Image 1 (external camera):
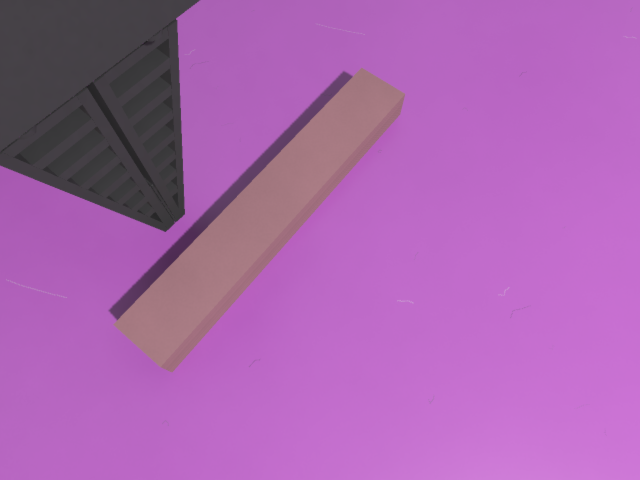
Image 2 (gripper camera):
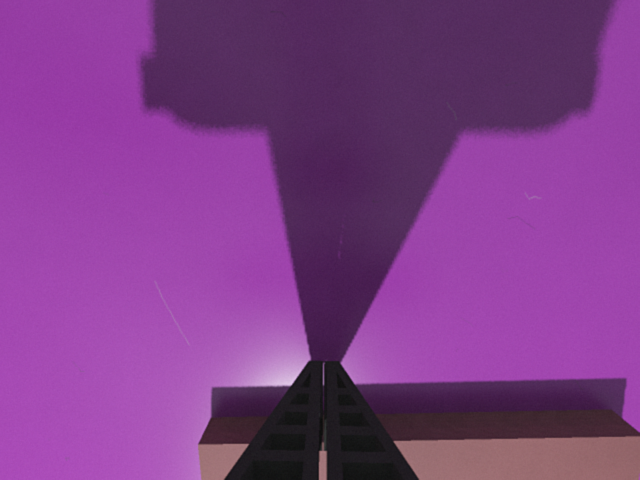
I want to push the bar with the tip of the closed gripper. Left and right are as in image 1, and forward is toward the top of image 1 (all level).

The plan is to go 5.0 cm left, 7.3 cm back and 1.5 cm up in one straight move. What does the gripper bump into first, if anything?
Nothing
